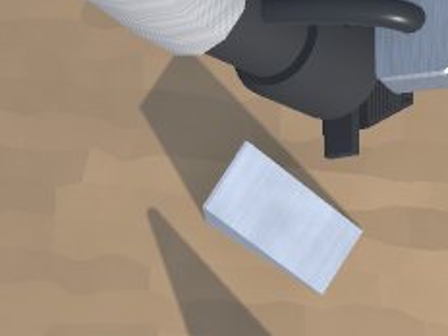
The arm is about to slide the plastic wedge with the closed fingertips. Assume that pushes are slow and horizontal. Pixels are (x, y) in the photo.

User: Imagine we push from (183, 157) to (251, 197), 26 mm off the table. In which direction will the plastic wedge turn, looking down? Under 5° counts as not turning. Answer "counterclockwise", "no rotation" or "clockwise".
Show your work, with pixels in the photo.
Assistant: In the photo, it goes mostly right.
The center of mass is at (267, 211).
The push's line passes through the center of mass.
Pushing right, through the center of mass, slides it with almost no turn.
Answer: no rotation
